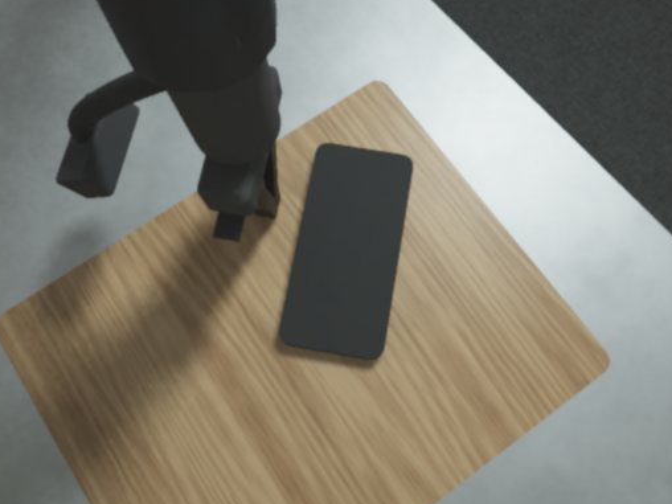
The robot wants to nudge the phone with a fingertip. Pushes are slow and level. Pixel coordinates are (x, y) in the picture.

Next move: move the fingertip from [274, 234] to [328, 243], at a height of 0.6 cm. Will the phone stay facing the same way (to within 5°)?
Yes
